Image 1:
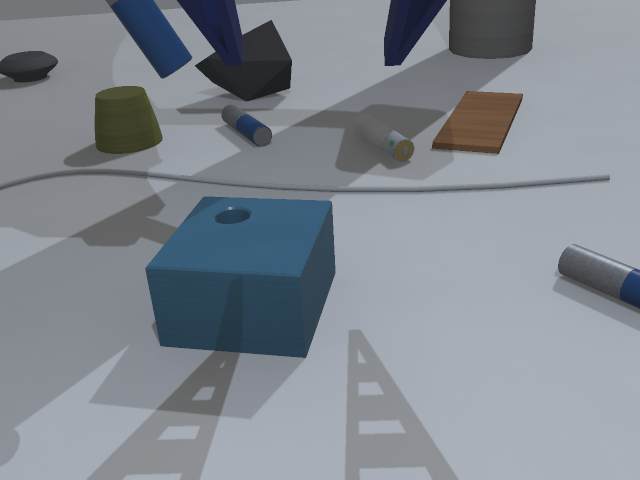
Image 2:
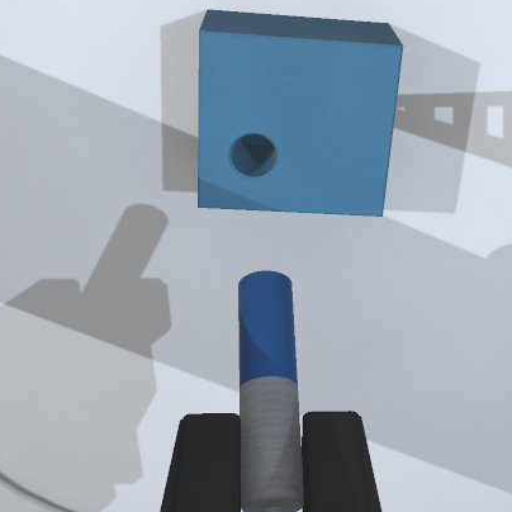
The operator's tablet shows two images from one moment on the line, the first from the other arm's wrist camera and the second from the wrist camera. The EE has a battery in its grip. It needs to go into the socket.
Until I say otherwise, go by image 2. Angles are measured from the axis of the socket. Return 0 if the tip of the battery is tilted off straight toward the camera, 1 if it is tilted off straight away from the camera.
0
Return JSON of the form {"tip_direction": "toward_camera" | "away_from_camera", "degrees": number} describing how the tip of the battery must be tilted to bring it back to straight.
{"tip_direction": "away_from_camera", "degrees": 29}
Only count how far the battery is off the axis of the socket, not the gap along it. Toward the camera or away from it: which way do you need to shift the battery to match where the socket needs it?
Toward
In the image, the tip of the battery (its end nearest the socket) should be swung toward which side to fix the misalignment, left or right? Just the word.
right
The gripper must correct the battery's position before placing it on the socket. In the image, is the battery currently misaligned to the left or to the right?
To the right
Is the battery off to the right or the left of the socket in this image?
The right
